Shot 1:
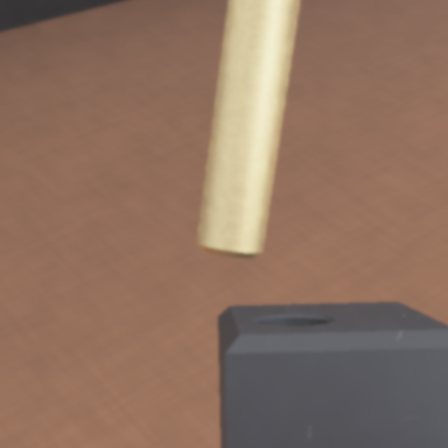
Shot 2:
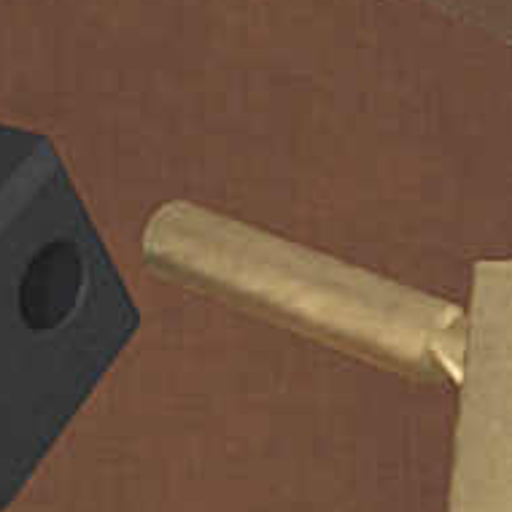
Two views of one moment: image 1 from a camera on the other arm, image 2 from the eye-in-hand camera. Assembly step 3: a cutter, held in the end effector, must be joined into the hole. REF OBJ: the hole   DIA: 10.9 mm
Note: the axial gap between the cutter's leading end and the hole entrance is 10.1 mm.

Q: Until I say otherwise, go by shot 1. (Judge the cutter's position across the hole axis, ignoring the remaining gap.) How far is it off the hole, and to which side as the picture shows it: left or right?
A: 9.2 mm to the left

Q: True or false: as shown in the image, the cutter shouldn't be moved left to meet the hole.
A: True

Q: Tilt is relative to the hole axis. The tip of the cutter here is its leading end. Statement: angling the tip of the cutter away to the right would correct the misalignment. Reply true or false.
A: true

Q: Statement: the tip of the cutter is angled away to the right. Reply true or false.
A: false

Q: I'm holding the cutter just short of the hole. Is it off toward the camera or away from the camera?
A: It's off toward the camera.

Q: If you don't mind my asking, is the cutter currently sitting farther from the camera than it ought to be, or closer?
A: closer

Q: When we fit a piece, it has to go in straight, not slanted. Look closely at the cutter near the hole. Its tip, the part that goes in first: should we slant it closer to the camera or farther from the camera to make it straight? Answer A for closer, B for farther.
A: A

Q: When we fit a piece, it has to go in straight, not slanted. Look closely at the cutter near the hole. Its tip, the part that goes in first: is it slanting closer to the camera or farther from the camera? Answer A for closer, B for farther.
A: B
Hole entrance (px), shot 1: [293, 319]
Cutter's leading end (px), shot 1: [228, 253]
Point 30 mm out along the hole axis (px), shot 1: [292, 110]
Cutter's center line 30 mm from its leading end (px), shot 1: [259, 32]
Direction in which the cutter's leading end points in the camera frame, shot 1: [-0.14, 0.97, 0.18]
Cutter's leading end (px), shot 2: [166, 235]
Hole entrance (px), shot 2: [55, 287]
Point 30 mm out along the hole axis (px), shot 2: [284, 352]
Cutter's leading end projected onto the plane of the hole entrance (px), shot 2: [92, 215]
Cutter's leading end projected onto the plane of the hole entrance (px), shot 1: [230, 324]
